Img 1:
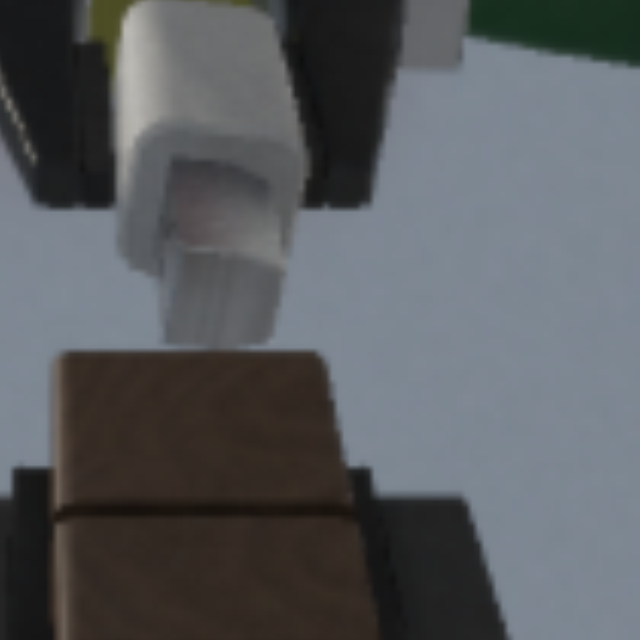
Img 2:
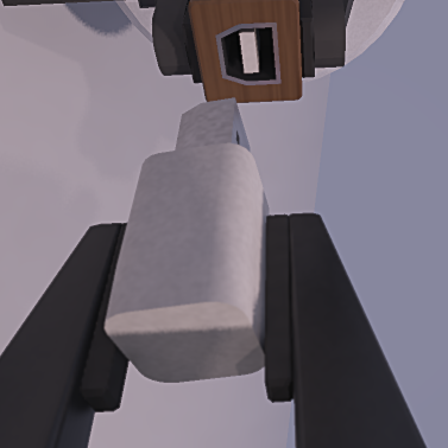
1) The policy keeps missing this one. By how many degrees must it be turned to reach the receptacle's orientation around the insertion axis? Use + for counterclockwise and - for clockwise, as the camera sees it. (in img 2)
-7°
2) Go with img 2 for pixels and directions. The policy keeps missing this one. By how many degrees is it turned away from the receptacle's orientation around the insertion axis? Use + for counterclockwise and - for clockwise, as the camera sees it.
7°
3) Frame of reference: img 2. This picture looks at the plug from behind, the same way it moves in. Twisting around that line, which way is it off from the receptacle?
Counterclockwise.
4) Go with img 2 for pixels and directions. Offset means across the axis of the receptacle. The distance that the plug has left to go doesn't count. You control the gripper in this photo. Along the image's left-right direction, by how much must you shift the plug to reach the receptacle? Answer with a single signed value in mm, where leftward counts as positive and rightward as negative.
-3.5 mm
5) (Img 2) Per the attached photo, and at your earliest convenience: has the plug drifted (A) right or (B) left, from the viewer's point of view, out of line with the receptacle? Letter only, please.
B
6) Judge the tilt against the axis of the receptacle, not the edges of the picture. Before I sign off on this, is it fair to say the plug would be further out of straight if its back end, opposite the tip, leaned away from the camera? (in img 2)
Yes
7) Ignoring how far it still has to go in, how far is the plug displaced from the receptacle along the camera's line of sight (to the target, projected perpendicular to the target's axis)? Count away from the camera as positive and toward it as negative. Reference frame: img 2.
+2.1 mm
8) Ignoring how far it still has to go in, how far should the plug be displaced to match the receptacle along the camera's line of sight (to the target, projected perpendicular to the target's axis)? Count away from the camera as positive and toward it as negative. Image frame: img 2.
-2.1 mm
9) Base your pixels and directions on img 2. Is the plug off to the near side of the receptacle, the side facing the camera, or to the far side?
far
